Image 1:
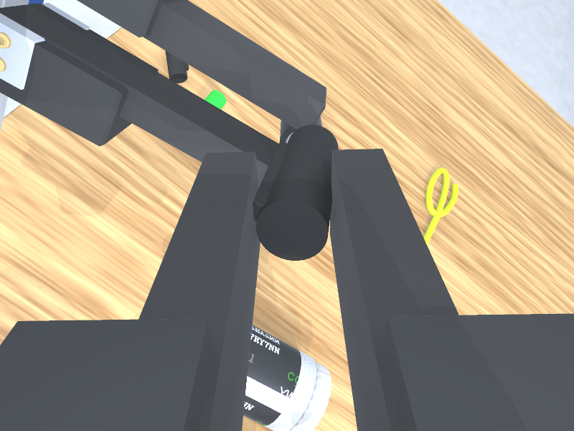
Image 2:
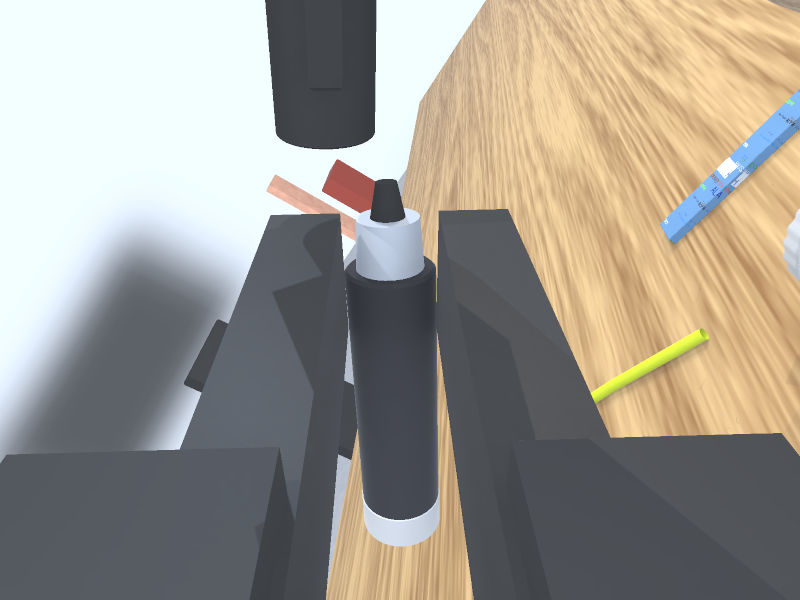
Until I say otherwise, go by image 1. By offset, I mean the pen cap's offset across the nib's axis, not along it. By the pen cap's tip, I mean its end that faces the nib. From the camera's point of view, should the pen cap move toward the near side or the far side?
Toward the far side.
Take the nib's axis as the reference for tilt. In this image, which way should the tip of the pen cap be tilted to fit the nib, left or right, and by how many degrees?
Left, 8 degrees
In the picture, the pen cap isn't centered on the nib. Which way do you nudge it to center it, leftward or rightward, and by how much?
Leftward, 3.3 mm
